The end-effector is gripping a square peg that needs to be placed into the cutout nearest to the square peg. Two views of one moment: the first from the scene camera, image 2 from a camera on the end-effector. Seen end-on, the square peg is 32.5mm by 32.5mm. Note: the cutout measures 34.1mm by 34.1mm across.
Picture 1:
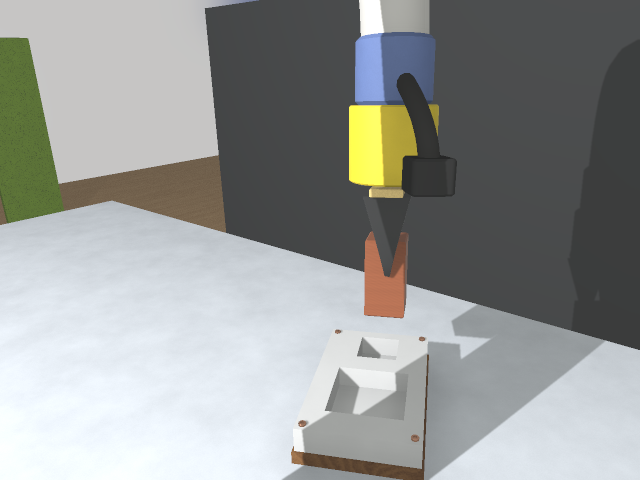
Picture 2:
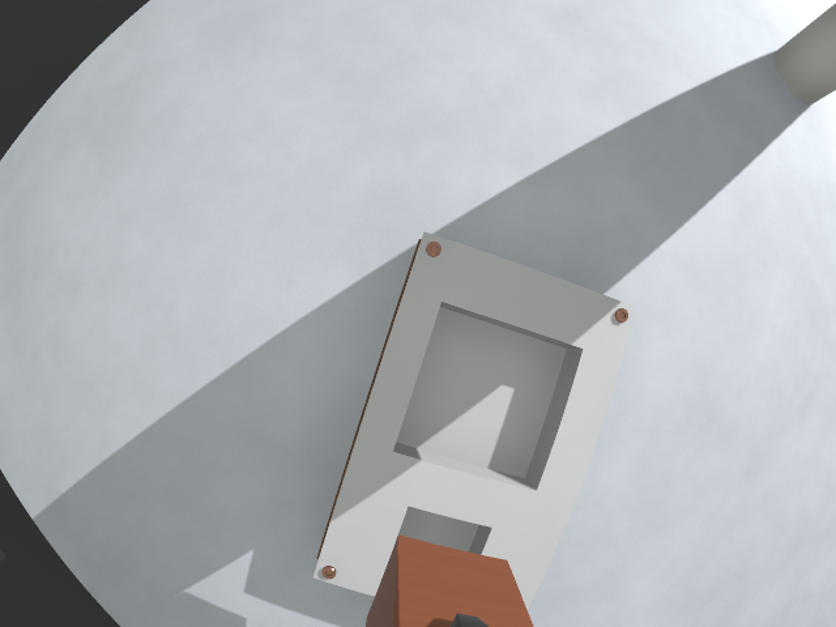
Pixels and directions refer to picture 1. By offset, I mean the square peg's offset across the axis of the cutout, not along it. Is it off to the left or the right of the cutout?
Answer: right

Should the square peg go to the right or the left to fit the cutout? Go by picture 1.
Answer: It should go to the left.

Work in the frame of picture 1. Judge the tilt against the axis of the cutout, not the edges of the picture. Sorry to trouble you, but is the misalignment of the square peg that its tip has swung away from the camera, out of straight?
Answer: No

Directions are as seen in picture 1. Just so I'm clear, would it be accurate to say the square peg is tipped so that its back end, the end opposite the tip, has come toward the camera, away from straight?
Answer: No

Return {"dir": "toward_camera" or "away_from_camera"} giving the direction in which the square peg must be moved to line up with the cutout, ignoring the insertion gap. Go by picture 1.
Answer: {"dir": "away_from_camera"}
